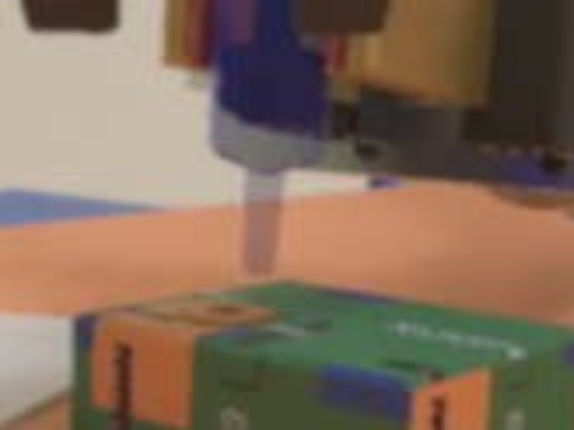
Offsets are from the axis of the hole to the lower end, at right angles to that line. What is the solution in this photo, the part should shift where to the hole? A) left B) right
A
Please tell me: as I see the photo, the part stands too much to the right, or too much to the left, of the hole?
Too much to the right
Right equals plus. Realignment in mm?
-4.2 mm
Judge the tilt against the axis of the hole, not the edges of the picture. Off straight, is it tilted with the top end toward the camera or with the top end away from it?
Top toward
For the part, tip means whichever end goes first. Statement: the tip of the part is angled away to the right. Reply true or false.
false
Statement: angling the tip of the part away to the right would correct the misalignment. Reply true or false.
true
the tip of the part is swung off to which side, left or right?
left
